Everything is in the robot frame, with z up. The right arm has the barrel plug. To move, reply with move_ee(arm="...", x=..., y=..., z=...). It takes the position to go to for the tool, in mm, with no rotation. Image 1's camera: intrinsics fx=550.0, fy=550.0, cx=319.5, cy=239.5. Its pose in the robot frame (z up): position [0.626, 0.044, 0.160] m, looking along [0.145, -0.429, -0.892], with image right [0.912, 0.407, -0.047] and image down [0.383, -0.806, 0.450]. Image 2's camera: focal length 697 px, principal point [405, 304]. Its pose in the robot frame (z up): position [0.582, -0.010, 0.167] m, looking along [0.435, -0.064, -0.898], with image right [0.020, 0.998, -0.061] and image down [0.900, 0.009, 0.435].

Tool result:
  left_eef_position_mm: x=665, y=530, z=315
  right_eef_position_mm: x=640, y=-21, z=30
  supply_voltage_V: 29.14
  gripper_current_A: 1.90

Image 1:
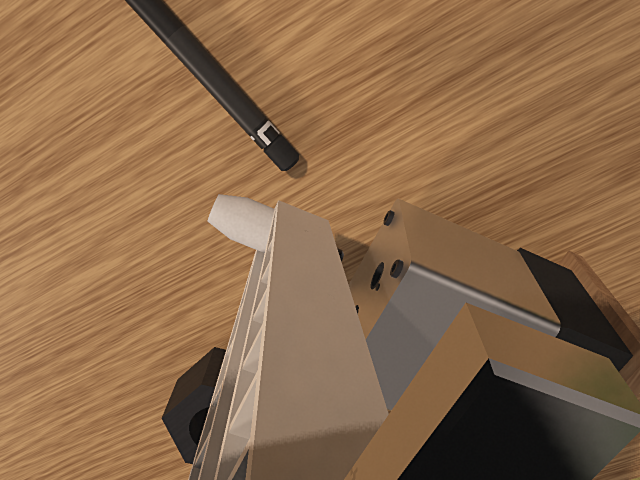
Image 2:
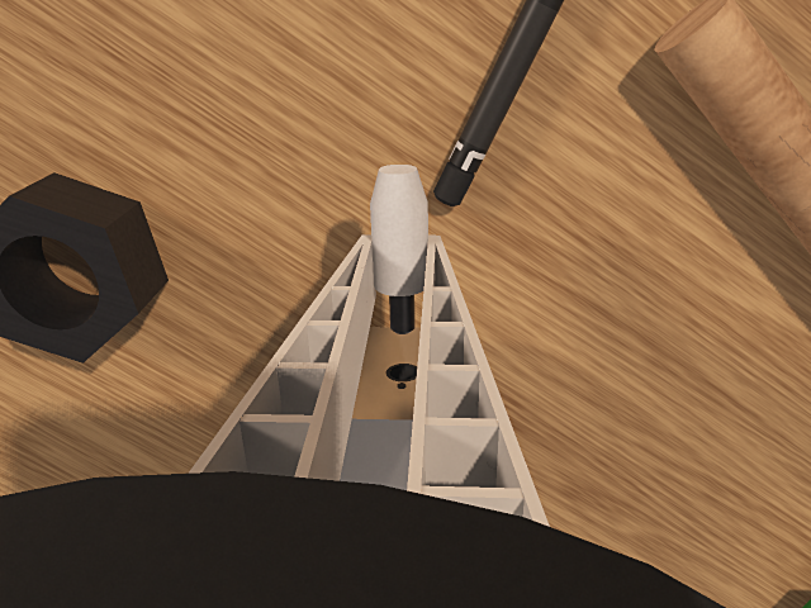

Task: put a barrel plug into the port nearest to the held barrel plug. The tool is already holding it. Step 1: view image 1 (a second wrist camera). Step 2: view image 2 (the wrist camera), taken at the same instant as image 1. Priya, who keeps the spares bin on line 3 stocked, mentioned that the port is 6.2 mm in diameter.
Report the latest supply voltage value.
29.14 V
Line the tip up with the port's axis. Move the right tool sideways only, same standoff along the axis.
move_ee(arm="right", x=640, y=-21, z=30)
